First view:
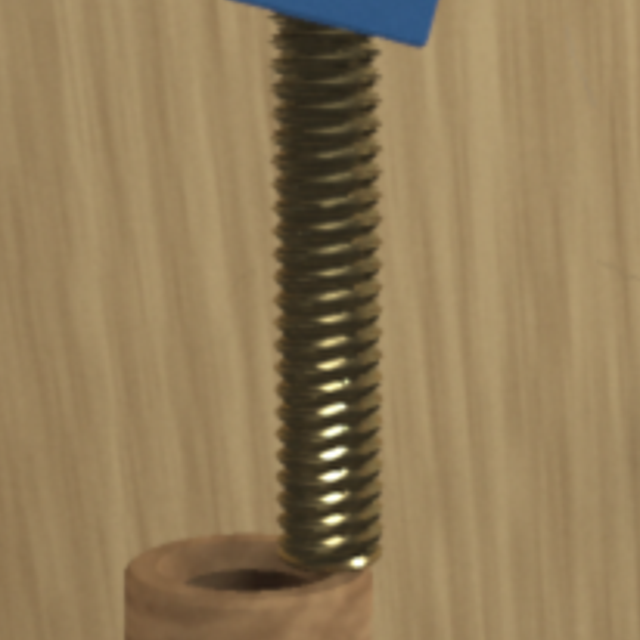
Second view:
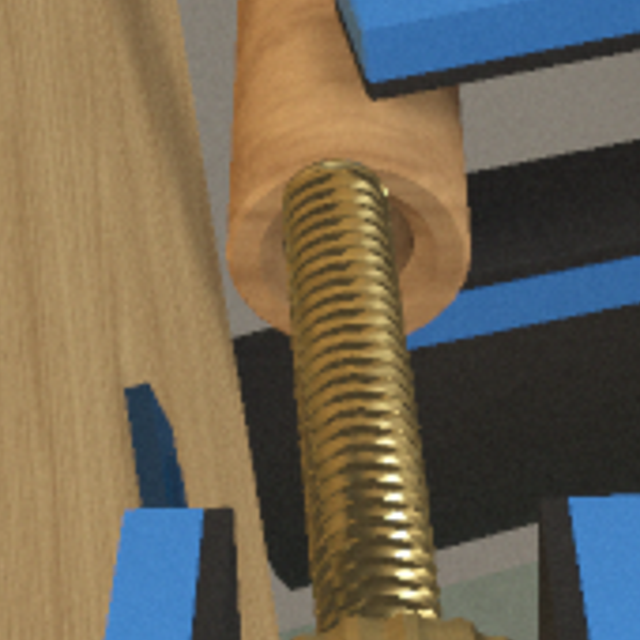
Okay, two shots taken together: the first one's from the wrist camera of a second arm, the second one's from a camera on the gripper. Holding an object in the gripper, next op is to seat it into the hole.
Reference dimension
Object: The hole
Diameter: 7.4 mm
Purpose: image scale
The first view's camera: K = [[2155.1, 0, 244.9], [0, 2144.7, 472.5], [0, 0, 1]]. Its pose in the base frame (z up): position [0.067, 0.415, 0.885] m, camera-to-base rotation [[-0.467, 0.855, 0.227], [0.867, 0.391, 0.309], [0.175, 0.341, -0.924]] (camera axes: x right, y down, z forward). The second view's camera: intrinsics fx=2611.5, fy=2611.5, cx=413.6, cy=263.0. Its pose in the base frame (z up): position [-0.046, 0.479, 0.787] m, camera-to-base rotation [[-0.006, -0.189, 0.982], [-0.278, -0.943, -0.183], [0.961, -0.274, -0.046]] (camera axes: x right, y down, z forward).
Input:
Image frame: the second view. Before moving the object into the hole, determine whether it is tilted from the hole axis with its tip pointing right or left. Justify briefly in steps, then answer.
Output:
Tip at [334, 198]
30 mm back along its center line: [376, 597]
If it were straight, that would be at [336, 592]
The difference has a component of 40.6 px right
At about 21.6 px/mm, that's 40.6 / 21.6 = 1.9 mm
Its rear end leans asin(1.9 / 30) = 4° that way, so its tip points left
Final answer: Left

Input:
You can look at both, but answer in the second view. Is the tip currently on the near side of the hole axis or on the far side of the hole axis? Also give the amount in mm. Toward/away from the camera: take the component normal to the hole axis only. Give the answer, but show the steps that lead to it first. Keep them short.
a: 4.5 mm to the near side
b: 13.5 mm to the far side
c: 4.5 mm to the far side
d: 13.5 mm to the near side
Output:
The second view: tip at [334, 198], hole at [348, 258]
The first view: tip at [330, 557], hole at [247, 564]
Let g be the gap along the axis, d the offset away from the second view's camera, and s the offset to the right in the second view
s ≈ -0.8 mm
In the second view it looks -3.3 mm out along the axis: 0.63 g + 0.78 d = -3.3
In the first view it looks 0.4 mm out along the axis: 0.96 g + 0.02 d - 0.28 s = 0.4
Solving: g = 0.3 mm, d = -4.5 mm
Final answer: a

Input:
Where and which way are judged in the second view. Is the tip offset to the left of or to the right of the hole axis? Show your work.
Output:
Tip at [334, 198], hole at [348, 258]
Gap along the axis ≈ 0.3 mm
Pushed straight in, it lands at [334, 194]
Its miss has a component of 14.1 px left
Scale that way ≈ 17.92 px/mm
Offset = 14.1 / 17.92 = 0.8 mm
Final answer: Left

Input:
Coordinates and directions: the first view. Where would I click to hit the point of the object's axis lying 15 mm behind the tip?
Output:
[327, 294]

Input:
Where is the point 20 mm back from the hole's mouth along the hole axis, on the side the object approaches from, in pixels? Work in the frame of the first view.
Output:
[246, 205]

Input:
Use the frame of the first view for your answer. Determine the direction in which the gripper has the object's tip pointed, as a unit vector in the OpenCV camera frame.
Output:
[0.02, 0.95, 0.30]

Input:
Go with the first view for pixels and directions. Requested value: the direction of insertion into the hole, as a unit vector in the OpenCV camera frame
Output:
[0.00, 0.97, 0.24]

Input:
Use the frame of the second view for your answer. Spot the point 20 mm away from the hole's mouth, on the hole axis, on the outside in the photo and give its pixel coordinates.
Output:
[351, 506]

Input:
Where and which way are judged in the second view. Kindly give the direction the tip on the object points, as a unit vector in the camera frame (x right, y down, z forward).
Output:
[-0.09, -0.64, 0.77]

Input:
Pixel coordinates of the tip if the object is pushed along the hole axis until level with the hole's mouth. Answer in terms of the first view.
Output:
[330, 562]

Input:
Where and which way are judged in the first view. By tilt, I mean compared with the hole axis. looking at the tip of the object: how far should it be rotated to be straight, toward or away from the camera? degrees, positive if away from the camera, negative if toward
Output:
-4°

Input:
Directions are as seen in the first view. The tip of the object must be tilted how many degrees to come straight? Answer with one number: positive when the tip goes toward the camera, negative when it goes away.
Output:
+4°
